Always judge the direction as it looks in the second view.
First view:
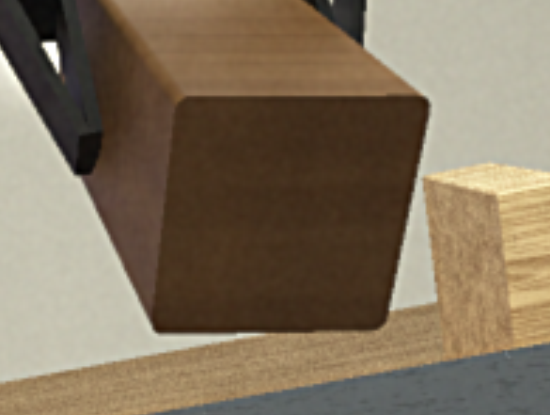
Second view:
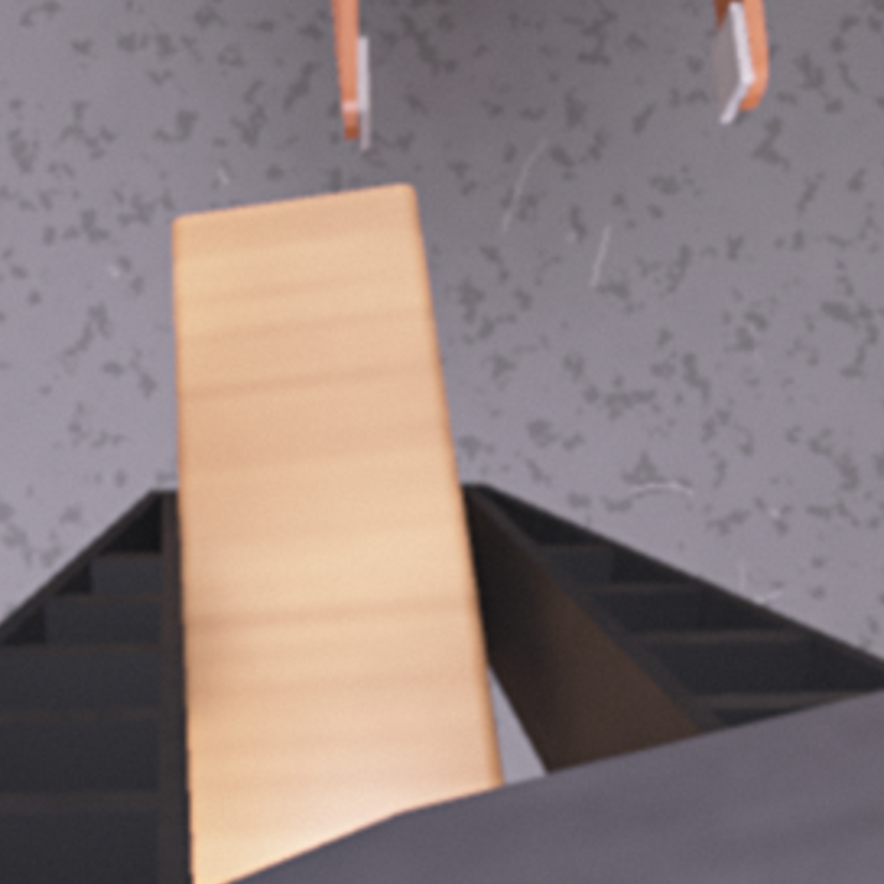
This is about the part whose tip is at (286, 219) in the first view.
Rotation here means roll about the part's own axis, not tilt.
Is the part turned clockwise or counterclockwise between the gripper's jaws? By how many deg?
Counterclockwise, 10.8°
